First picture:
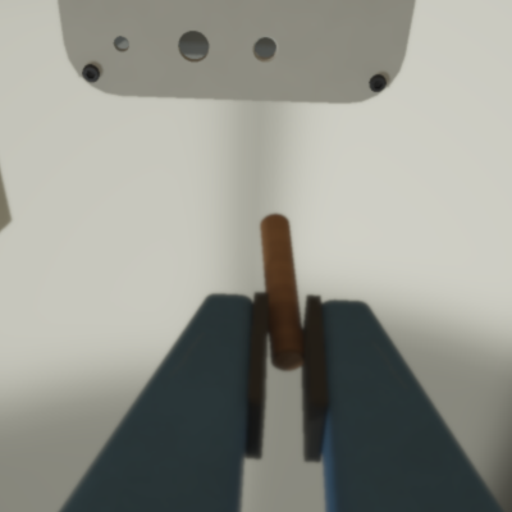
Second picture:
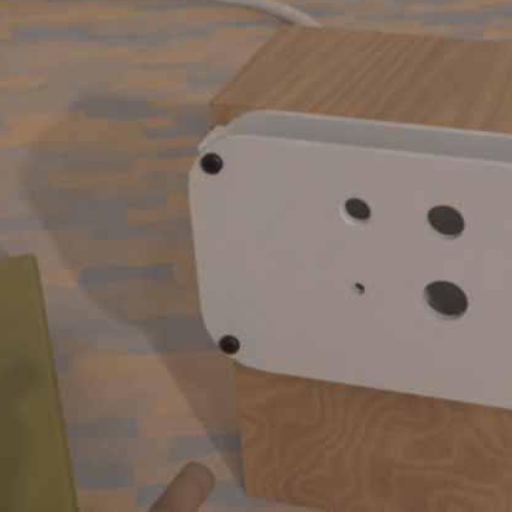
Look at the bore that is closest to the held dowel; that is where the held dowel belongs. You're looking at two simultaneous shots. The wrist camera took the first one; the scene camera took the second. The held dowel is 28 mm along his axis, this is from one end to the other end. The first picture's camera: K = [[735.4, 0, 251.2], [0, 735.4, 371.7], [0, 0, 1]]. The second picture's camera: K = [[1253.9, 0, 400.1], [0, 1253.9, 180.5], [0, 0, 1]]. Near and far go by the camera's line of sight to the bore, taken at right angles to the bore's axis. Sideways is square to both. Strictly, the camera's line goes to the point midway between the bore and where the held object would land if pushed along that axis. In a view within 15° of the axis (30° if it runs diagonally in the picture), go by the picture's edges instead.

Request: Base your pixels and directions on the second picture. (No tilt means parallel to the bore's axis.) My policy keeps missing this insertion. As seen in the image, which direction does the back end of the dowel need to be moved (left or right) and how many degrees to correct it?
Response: Right, 6 degrees

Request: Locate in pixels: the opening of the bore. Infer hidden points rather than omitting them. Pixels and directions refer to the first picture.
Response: [265, 49]

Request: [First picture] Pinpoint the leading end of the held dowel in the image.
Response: [274, 223]

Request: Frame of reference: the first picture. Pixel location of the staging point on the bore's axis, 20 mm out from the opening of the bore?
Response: [267, 88]

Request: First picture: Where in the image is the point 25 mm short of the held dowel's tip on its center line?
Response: [286, 344]

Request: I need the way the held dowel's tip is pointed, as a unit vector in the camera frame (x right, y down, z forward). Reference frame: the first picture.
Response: [-0.05, -0.79, 0.61]

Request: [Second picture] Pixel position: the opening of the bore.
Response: [355, 212]

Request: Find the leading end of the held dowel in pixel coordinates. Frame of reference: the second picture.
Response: [199, 476]

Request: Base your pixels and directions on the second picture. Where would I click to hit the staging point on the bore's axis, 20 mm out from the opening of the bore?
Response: [320, 270]

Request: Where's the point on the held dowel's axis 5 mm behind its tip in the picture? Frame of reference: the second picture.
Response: [182, 498]

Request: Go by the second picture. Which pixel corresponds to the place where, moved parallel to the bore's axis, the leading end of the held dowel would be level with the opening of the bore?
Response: [355, 216]

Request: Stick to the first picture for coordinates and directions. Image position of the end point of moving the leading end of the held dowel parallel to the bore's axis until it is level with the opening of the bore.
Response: [266, 45]

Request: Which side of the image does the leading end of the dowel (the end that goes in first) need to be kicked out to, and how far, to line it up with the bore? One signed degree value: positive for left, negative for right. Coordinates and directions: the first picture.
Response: -2°
